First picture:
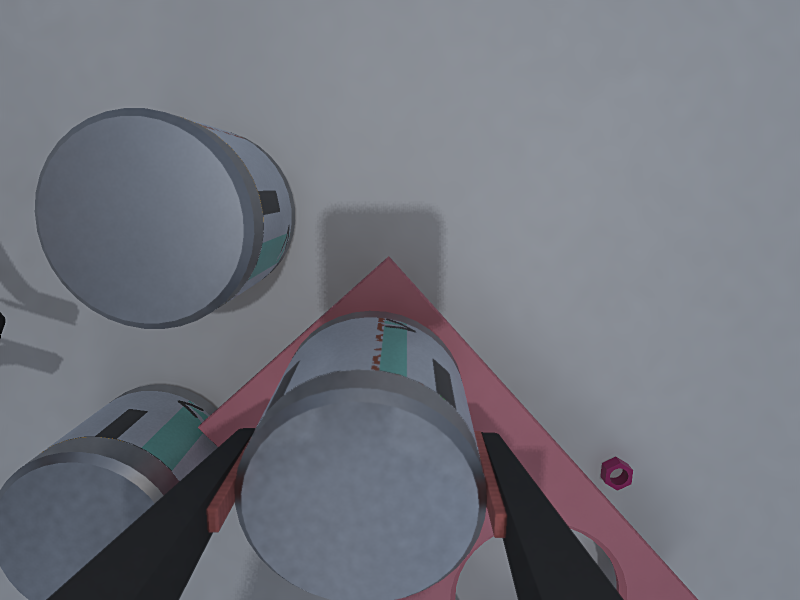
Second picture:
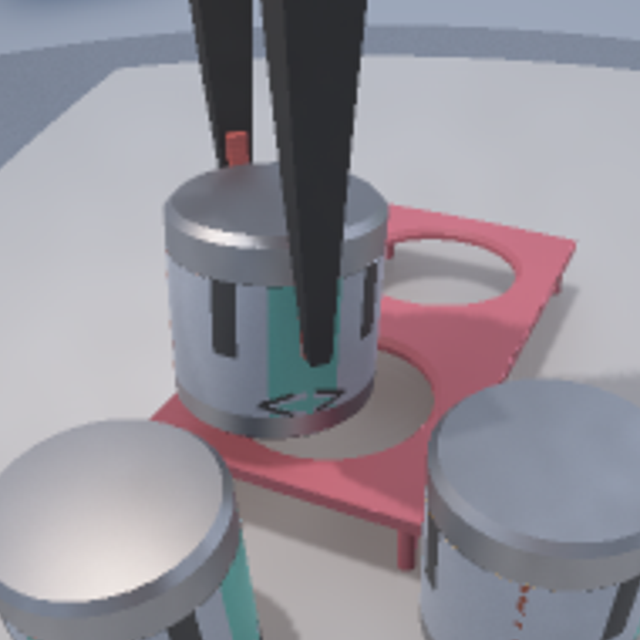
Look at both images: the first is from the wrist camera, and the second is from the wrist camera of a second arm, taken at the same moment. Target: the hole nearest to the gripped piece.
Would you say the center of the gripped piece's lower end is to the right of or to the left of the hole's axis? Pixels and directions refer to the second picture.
left
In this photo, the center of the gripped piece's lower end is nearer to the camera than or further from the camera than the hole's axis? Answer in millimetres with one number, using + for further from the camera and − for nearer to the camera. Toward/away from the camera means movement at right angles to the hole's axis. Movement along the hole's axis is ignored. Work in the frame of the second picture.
-5
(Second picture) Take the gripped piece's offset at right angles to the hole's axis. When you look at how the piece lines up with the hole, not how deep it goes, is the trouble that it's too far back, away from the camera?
No
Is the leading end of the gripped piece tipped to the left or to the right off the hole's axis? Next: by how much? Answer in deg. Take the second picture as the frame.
left, 4°
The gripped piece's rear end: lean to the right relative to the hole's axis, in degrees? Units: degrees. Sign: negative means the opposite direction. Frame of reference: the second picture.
4
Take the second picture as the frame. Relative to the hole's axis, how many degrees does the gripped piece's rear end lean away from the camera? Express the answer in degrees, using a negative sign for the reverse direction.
1
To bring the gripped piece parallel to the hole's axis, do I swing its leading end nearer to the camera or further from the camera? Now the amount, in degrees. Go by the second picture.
further, 1°
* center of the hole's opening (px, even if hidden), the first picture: [376, 433]
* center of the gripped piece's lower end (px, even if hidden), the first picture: [374, 392]
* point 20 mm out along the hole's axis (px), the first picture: [372, 464]
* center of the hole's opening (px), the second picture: [333, 387]
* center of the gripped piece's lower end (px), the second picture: [275, 383]
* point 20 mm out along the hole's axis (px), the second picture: [330, 327]
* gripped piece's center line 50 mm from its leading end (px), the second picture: [276, 210]
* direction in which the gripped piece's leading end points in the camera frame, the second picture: [-0.09, 0.76, 0.64]
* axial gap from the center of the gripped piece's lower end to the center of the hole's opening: 7 mm
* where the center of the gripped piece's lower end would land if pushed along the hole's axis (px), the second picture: [277, 403]
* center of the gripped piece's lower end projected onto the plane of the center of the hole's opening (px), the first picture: [375, 384]
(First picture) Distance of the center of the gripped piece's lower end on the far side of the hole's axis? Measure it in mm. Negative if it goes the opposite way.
-17
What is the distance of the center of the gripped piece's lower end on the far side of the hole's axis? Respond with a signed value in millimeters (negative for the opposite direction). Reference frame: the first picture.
-17
